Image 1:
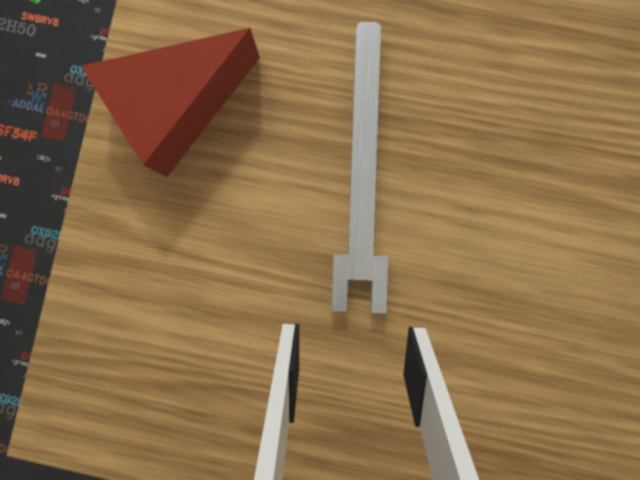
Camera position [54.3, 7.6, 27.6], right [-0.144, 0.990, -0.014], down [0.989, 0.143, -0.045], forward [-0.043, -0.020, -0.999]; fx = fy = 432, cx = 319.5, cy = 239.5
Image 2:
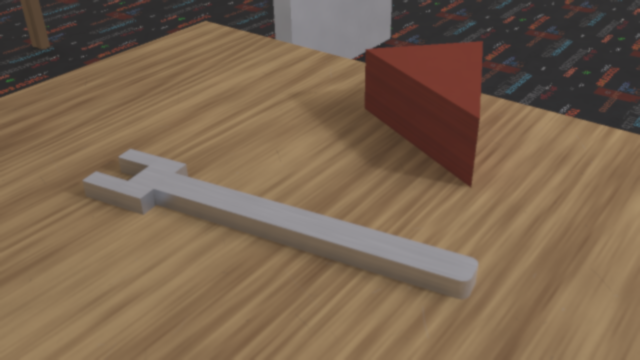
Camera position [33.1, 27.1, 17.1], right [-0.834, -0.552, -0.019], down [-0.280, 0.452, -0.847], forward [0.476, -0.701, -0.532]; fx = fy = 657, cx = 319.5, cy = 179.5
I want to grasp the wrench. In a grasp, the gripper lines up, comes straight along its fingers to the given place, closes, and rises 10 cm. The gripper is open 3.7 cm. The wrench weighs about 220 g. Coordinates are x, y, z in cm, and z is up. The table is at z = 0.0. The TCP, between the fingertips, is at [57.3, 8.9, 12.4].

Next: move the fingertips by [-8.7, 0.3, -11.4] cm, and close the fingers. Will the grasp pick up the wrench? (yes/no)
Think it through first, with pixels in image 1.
Open fingertips: [335, 171] and [395, 172]
Their height above the table: 1.0 cm
Way in: clear.
The fingers overlap it by 0.3 cm from their tips.
Width at the pads: 1.4 cm
Once gripped, the pads press on it head-on.
Weight: about 220 g
Center of mass: [362, 179]
The pads can hold that.
Answer: yes

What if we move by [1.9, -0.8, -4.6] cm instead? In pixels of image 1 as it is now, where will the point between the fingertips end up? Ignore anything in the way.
[323, 367]

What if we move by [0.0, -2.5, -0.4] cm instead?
[282, 336]

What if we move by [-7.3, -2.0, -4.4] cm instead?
[324, 164]

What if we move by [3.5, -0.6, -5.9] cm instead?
[323, 394]

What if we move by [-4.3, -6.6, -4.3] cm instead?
[216, 213]

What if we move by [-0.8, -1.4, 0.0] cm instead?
[315, 320]

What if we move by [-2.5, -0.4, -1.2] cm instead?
[350, 275]
